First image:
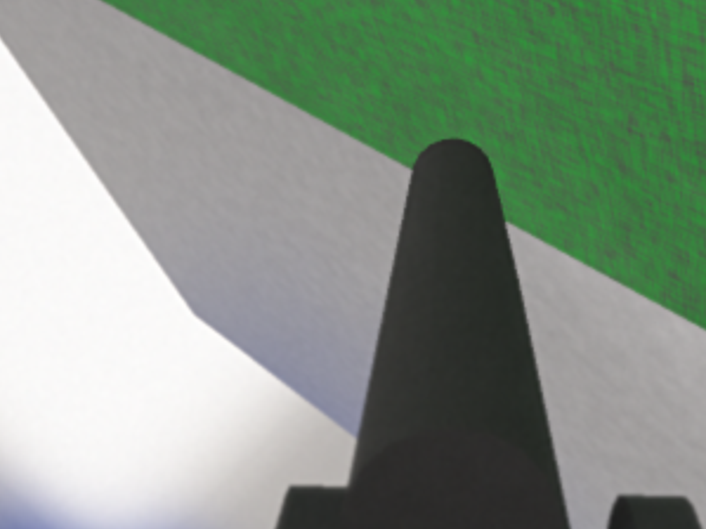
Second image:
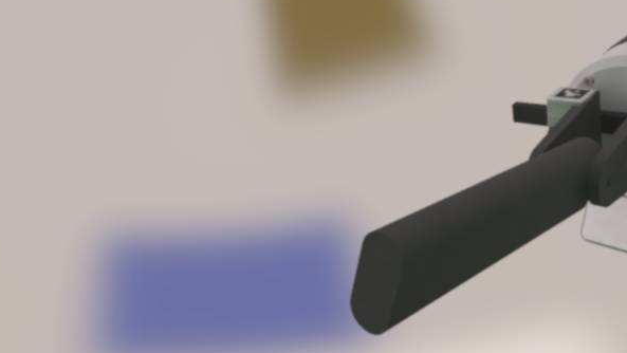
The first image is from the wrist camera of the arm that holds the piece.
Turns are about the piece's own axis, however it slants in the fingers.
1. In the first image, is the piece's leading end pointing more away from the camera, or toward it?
away
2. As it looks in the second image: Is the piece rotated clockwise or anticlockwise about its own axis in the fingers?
clockwise
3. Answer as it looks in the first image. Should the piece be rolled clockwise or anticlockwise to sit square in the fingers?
clockwise
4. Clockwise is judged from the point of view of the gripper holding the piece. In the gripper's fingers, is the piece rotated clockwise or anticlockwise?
anticlockwise
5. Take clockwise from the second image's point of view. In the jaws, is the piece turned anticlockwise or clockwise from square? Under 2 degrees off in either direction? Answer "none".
clockwise
